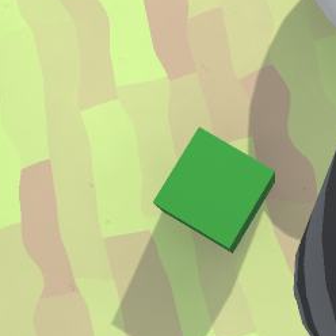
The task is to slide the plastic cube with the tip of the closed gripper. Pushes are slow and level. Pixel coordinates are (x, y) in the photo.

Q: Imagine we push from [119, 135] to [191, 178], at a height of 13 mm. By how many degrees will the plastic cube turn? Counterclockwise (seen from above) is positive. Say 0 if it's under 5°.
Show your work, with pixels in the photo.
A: In the photo, it goes mostly right.
The center of mass is at [216, 191].
The push's line passes through the center of mass.
Pushing right, through the center of mass, slides it with almost no turn.
Answer: 0
